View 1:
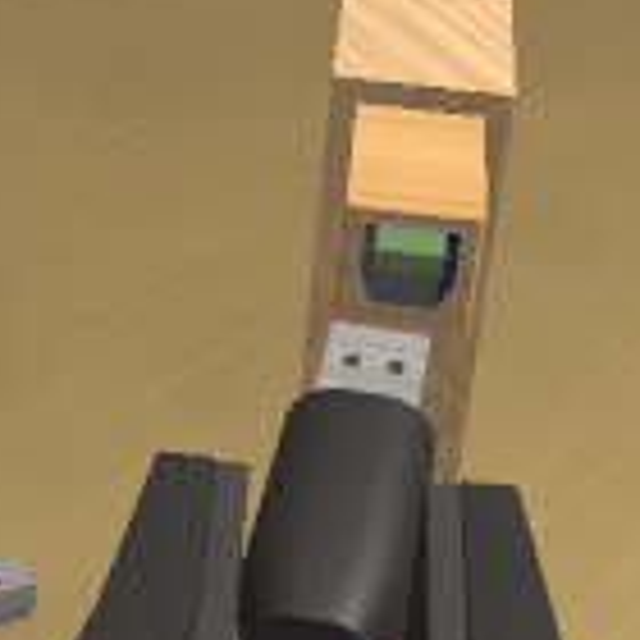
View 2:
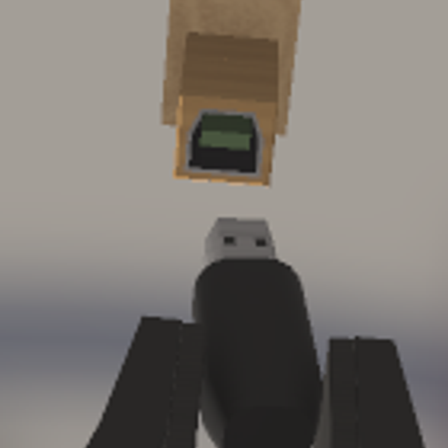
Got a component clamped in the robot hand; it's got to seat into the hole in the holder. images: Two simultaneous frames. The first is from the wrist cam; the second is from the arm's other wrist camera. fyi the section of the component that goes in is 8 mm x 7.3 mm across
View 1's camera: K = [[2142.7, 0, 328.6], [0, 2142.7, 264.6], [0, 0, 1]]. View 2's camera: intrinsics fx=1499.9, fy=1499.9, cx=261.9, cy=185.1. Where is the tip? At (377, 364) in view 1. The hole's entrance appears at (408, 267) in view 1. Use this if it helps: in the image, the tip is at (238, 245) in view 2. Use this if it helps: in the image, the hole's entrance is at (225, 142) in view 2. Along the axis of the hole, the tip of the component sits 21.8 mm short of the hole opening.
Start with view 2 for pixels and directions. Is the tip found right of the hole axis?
yes
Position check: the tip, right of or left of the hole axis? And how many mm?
right, 2.2 mm
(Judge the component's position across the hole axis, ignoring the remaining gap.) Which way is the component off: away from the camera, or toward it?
away
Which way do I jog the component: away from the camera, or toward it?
toward
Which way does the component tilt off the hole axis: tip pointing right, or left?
left
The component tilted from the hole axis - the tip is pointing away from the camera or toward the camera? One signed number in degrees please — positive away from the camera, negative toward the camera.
1
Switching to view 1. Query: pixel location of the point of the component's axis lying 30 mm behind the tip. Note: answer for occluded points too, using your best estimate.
(324, 589)
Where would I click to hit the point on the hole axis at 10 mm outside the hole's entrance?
(405, 322)
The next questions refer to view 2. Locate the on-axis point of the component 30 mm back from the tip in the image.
(260, 391)
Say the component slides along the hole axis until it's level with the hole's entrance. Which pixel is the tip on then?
(241, 161)
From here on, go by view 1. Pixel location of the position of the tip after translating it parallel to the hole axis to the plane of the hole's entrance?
(386, 241)
